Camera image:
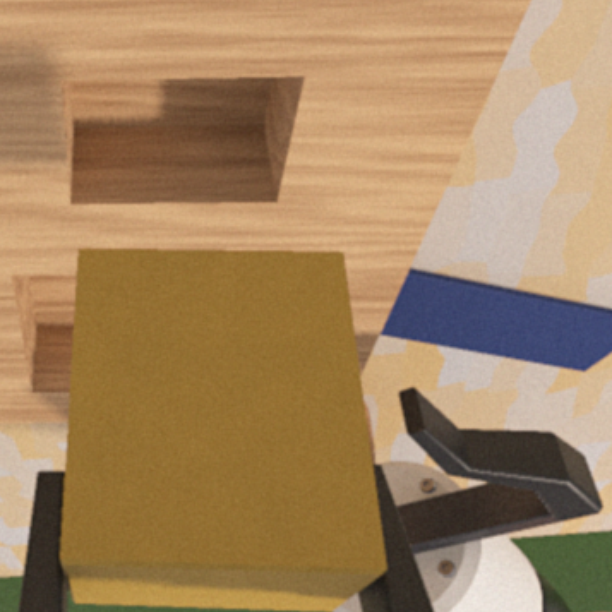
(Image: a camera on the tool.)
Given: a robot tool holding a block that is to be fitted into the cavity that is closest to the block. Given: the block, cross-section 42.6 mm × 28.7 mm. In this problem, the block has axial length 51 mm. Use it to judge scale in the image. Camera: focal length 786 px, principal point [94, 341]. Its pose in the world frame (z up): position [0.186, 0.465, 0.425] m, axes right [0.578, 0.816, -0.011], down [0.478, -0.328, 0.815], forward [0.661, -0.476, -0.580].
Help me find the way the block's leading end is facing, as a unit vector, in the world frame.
[-0.08, 0.09, -0.99]
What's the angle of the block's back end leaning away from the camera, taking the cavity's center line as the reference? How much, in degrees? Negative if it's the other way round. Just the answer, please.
7
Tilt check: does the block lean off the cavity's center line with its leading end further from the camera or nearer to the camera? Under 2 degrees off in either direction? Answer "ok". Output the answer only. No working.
nearer
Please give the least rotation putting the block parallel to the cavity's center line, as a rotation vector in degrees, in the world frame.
[-5, -5, 0]
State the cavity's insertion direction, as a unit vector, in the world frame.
[0.00, 0.00, -1.00]
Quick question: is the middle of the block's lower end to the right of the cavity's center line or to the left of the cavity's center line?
right
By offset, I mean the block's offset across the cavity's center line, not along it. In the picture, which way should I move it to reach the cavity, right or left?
left
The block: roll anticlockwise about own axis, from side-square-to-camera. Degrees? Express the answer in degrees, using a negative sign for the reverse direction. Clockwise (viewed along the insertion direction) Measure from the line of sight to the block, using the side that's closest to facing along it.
-6
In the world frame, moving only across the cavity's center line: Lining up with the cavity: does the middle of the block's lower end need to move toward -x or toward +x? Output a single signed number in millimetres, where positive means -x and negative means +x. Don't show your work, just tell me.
-2
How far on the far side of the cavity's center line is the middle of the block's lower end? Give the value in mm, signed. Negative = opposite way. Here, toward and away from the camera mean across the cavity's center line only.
-4
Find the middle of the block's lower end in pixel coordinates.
[201, 294]
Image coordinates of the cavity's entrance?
[177, 146]
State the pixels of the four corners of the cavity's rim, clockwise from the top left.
[61, 80], [305, 76], [277, 201], [70, 204]
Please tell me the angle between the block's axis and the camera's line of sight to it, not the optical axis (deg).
58
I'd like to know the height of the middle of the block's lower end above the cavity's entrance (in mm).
44
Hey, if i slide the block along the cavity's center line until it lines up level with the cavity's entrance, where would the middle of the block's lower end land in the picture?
[187, 130]
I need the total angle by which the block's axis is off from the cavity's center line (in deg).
7
